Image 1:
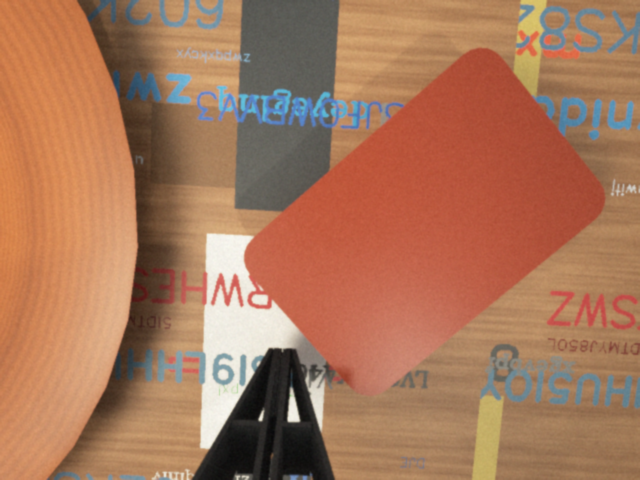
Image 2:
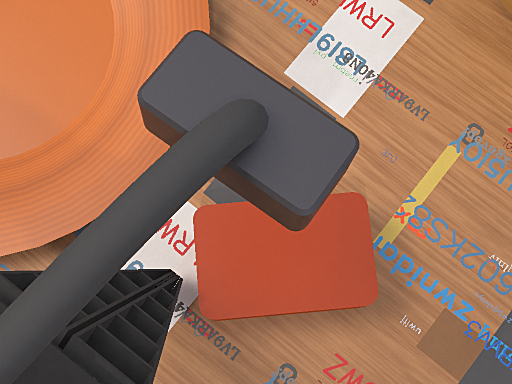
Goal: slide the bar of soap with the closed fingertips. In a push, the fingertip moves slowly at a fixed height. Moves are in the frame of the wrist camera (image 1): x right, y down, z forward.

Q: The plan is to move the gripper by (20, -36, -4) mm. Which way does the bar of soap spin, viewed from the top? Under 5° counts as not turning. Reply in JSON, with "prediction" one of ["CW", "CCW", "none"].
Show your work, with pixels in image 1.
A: The push goes from (282, 366) to (345, 253).
In image 1, it goes mostly up.
The center of mass is at (412, 225).
The push's line passes left of the center of mass.
Pushing up, left of the center of mass, turns it clockwise.
Answer: {"prediction": "CW"}

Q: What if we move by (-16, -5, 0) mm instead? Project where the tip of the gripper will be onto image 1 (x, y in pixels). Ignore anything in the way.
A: (232, 349)

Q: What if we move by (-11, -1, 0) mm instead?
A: (247, 362)
